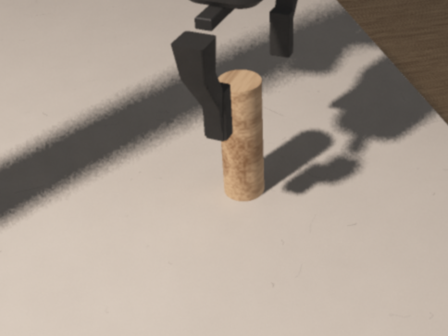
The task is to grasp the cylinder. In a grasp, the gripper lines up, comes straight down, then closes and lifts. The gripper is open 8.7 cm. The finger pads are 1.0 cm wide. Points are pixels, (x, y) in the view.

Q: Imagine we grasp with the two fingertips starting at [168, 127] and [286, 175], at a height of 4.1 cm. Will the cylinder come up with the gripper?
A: No.
